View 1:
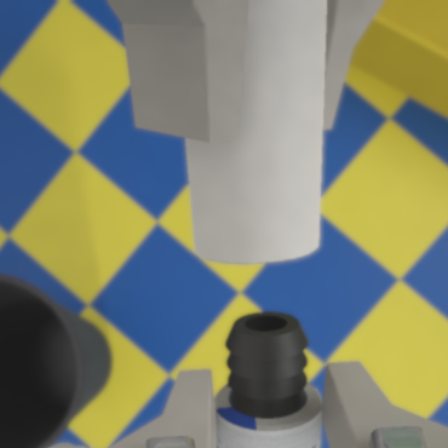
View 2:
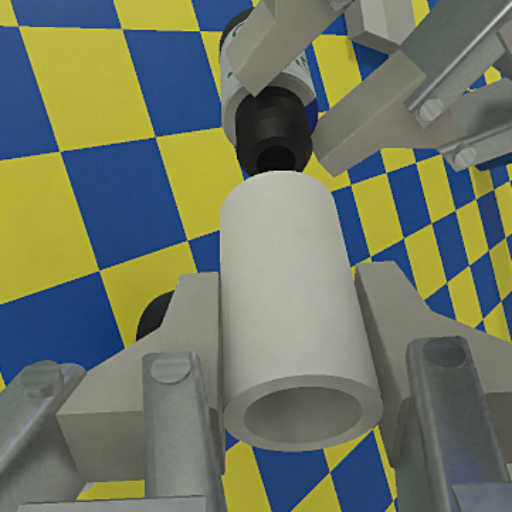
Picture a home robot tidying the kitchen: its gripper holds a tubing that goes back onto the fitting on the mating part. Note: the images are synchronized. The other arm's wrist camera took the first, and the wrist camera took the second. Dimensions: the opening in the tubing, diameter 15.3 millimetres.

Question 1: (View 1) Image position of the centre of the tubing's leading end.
(255, 248)

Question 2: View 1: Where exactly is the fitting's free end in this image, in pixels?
(265, 323)

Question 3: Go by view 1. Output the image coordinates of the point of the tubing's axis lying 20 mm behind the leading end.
(252, 114)

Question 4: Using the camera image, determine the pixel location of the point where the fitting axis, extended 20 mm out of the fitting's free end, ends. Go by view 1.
(263, 205)

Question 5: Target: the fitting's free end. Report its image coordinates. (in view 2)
(276, 162)

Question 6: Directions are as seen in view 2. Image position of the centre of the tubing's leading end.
(277, 216)

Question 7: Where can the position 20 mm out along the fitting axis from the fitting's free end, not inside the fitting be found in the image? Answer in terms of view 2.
(285, 234)

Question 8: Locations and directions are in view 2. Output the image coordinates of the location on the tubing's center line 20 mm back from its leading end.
(288, 304)

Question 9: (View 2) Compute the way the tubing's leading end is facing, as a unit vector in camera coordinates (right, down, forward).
[-0.02, -0.74, 0.68]

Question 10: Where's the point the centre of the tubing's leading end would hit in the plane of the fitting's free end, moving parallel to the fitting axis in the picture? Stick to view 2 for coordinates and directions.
(271, 172)

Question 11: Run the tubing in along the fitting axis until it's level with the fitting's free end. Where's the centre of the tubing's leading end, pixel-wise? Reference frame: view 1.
(257, 319)

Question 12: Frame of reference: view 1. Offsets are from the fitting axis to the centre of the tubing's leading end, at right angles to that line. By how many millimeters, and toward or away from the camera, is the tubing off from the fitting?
2 mm away from the camera.

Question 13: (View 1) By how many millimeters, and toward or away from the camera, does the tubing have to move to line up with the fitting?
2 mm toward the camera.

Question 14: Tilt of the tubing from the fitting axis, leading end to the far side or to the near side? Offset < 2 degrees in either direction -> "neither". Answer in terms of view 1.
neither

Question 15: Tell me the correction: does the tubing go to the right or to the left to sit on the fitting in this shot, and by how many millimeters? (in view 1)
To the right, 1 millimeter

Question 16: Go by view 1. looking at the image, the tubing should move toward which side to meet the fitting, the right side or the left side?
the right side

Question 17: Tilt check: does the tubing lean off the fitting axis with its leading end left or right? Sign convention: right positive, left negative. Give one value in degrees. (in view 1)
0.0
